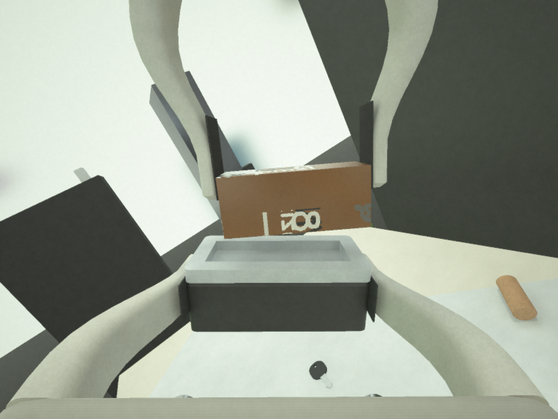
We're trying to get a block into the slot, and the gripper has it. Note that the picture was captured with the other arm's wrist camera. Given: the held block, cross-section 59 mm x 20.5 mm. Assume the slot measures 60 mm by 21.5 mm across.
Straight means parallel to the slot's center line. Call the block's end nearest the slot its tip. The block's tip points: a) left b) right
b
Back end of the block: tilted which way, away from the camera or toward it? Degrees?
Away from the camera, 2°
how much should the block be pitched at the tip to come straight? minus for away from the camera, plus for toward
-2°
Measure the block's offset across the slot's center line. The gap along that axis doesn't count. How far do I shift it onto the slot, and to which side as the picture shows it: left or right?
7.6 mm to the left
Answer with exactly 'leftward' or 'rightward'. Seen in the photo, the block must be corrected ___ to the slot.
leftward
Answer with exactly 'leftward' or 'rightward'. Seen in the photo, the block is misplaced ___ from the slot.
rightward
